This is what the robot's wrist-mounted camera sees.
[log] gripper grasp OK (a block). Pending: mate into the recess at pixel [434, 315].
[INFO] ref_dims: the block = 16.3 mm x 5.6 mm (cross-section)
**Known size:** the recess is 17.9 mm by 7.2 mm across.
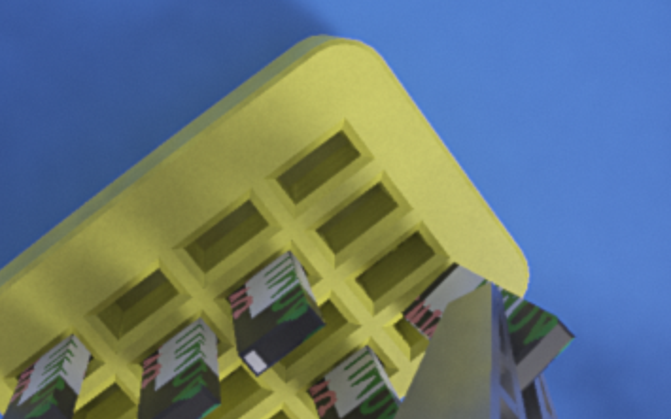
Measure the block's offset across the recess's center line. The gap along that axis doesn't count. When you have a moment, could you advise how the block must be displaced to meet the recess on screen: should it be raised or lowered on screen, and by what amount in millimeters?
Lowered, 5.7 mm
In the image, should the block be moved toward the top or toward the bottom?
Bottom
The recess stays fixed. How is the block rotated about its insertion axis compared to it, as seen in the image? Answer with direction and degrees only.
counterclockwise 5 degrees
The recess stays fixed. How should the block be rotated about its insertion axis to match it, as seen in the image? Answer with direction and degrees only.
clockwise 5 degrees
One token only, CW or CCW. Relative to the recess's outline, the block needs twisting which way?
CW
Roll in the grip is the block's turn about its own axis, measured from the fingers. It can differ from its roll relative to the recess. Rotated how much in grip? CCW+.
+5°
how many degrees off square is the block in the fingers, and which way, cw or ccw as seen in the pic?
5° ccw
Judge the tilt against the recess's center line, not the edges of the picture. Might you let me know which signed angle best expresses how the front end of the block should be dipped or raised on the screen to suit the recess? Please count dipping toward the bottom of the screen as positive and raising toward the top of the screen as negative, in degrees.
-5°
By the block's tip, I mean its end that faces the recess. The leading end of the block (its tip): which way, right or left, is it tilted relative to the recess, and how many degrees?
Left, 3°
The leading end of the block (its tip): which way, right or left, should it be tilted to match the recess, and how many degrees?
Right, 3°
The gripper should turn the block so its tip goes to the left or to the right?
So the tip goes to the right.
